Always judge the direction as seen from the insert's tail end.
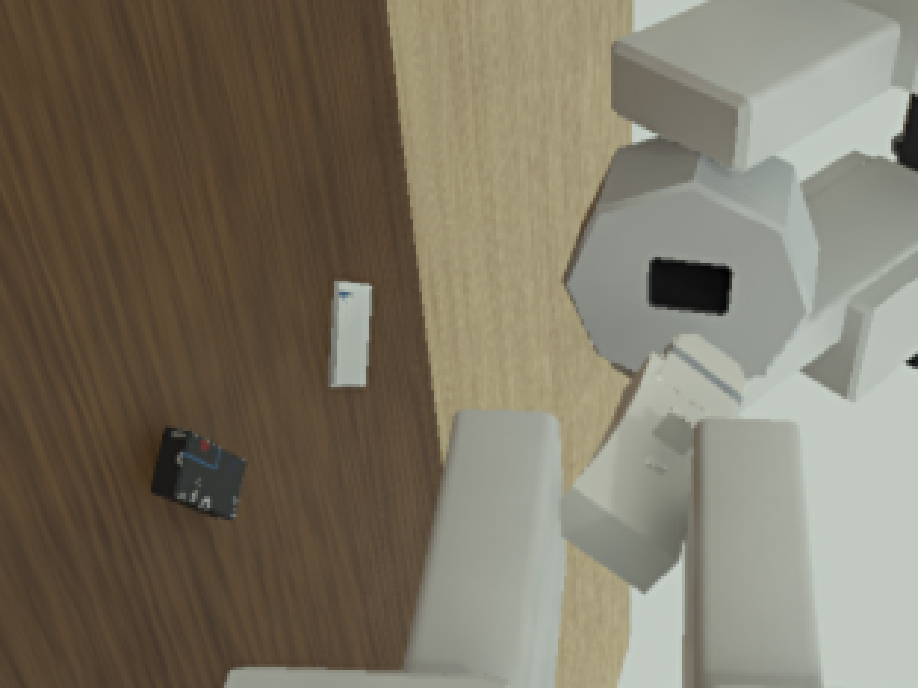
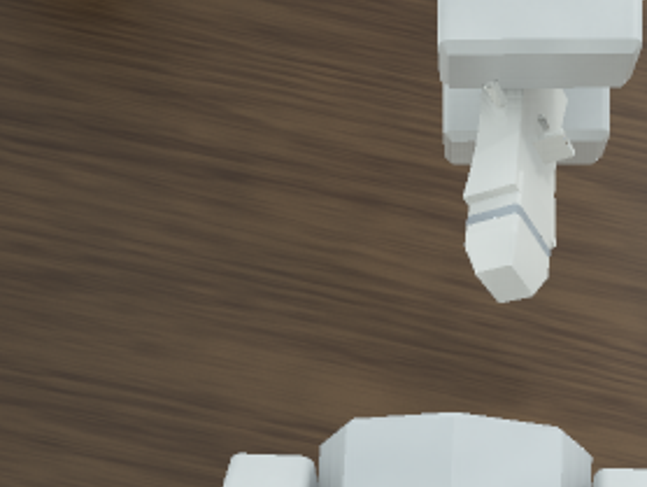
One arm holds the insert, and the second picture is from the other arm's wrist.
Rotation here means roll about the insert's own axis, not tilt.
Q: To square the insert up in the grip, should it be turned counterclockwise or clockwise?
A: counterclockwise
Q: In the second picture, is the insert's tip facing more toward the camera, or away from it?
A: toward
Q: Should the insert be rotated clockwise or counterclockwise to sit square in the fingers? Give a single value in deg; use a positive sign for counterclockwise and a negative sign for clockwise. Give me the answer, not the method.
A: 29.5
